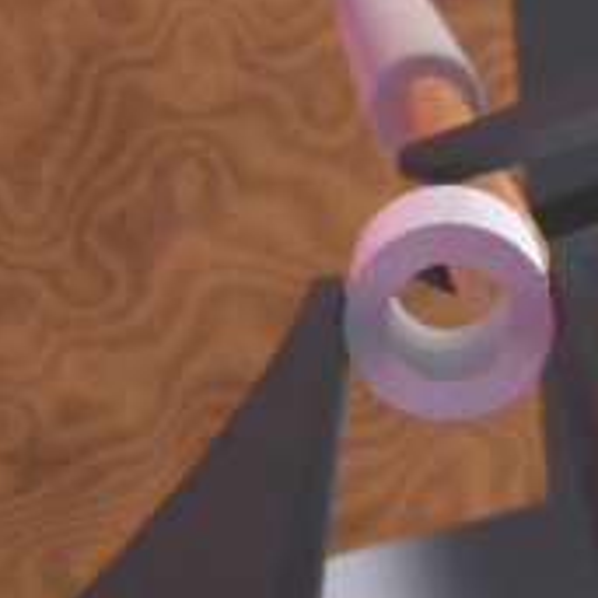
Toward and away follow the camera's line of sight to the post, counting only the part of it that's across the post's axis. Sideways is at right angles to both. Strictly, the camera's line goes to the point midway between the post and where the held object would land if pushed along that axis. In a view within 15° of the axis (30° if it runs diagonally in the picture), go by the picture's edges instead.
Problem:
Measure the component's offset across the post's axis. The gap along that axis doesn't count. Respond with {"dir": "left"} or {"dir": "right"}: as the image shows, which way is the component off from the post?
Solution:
{"dir": "left"}
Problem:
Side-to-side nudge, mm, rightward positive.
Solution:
4.9 mm
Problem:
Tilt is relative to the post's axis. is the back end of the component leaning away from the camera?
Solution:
no
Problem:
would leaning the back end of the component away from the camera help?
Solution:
yes
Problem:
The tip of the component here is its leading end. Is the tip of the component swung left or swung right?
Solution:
It's swung right.
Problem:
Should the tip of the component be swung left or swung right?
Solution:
It should be swung left.
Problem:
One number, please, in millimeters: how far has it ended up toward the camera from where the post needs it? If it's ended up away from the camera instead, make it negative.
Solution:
+4.2 mm
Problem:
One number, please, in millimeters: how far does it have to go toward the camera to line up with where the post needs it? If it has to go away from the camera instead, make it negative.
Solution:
-4.2 mm
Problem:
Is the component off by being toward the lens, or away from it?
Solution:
Toward the lens, 4.2 mm.
